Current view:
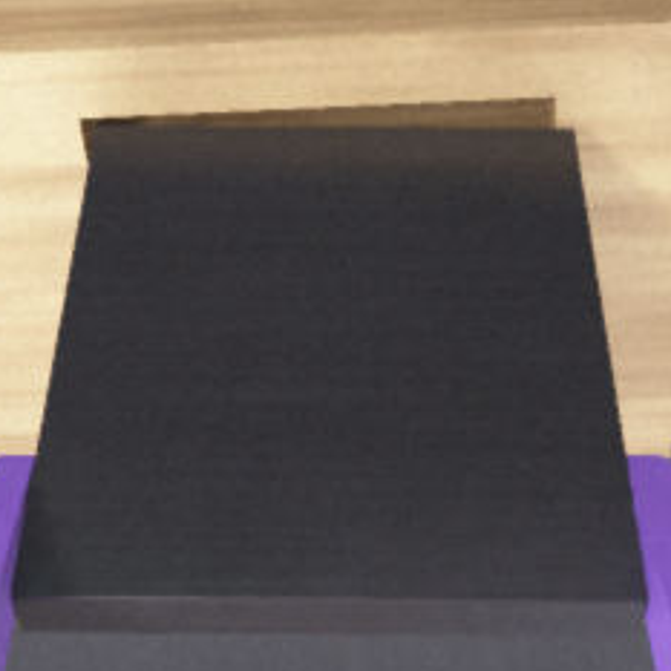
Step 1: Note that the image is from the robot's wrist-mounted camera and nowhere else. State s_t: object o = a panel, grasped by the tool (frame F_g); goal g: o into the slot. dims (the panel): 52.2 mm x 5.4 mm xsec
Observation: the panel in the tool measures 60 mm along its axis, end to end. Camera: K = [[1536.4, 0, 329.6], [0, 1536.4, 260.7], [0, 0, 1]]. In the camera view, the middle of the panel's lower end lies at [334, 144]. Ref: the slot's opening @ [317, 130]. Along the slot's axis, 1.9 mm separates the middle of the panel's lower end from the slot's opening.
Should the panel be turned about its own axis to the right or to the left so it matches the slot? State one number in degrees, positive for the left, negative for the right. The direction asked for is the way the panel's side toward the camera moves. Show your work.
Across its leading end, its midline runs from [98, 143] to [571, 146]
Matched to the slot, that would run from [100, 153] to [572, 135]
So it's rolled about 3° to the right
=> 3

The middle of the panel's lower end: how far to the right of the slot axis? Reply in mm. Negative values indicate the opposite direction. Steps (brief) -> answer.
Leading end at [334, 144], slot at [317, 130]
Gap along the axis ≈ 1.9 mm
Pushed straight in, it lands at [334, 135]
Its miss has a component of 17.7 px to the right
Scale that way ≈ 8.98 px/mm
Offset = 17.7 / 8.98 = 2.0 mm
=> 2.0

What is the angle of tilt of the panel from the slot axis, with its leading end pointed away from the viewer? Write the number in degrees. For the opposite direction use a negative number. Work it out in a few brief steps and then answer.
Leading end at [334, 144]
50 mm back along its center line: [330, 517]
If it were straight, that would be at [328, 457]
The difference has a component of 65.2 px away from the viewer
At about 8.42 px/mm, that's 65.2 / 8.42 = 7.7 mm
Its rear end leans asin(7.7 / 50) = 9° that way, so its leading end points toward the viewer
=> -9
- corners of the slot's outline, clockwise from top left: [78, 118], [555, 96], [554, 142], [86, 163]
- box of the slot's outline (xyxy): [78, 96, 555, 163]
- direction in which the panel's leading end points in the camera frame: [0.01, -0.71, 0.71]
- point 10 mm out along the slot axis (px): [315, 179]
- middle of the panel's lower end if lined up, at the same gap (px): [316, 139]
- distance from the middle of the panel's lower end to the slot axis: 2.1 mm
